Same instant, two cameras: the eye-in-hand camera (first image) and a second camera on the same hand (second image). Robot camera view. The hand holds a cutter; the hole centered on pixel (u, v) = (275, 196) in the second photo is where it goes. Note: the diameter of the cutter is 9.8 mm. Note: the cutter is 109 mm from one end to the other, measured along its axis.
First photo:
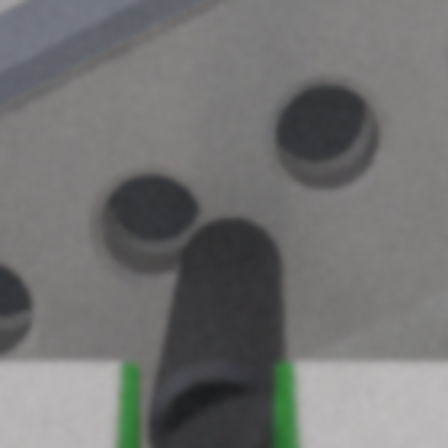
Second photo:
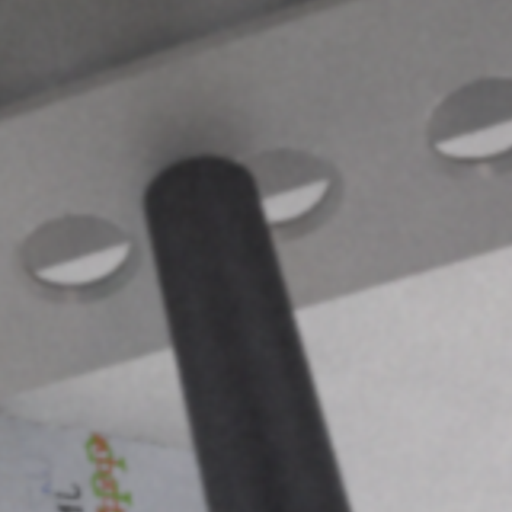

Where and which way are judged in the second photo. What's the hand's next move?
Shift the cutter 6.4 mm right and 5.4 mm away from the camera. Then guide it straight in.
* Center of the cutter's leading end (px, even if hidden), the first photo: (231,265)
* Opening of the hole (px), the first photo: (151,227)
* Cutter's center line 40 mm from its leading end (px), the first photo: (220,393)
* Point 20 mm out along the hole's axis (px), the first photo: (144,278)
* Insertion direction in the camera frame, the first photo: [0.00, -0.38, 0.93]
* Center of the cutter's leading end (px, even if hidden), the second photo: (197,189)
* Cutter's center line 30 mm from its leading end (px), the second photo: (272,486)
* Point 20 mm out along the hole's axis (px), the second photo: (321,376)
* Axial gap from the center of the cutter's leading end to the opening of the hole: 2.5 mm
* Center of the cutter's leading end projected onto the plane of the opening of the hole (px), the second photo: (193,169)
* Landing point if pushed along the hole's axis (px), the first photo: (230,259)

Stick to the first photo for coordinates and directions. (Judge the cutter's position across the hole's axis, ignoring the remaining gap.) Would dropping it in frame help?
No
